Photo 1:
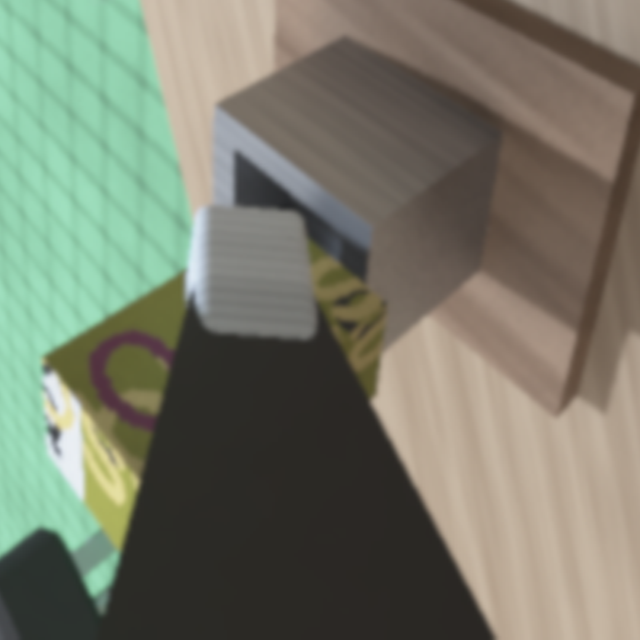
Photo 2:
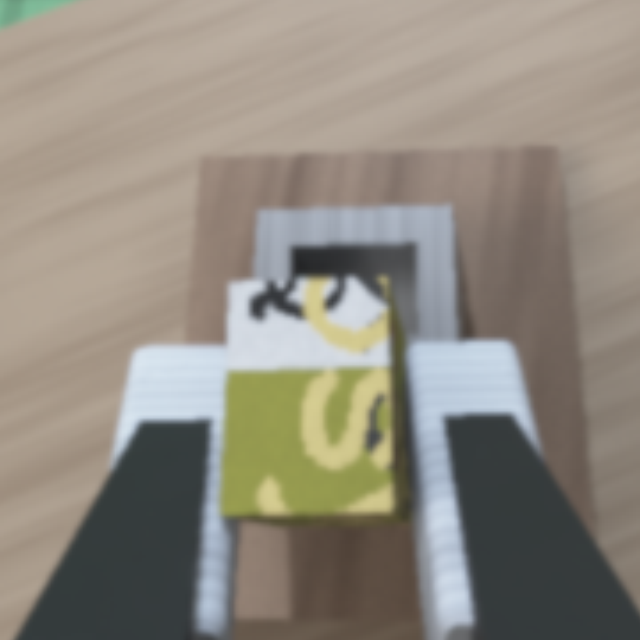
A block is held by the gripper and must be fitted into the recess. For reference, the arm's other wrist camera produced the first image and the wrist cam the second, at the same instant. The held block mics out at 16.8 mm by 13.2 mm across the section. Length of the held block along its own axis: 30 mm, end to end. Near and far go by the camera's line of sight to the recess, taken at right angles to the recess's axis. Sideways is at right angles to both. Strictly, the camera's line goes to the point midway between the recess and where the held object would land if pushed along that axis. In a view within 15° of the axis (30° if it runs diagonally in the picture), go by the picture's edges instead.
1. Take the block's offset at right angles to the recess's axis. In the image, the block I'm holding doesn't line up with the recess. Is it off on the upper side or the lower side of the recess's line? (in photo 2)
lower
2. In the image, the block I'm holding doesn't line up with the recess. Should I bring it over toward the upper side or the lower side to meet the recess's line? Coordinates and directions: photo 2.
upper
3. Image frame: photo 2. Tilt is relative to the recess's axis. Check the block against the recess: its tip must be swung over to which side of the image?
Right
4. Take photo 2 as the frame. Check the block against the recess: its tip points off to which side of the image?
Left
